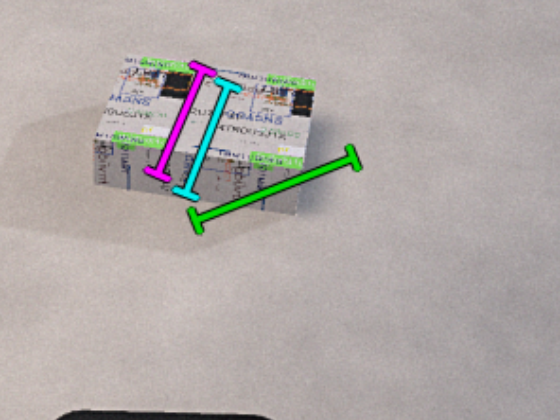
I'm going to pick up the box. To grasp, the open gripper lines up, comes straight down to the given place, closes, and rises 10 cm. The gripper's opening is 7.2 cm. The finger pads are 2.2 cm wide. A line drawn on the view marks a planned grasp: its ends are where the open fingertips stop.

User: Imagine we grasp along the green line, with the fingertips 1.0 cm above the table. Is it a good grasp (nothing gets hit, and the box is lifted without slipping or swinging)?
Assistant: No.
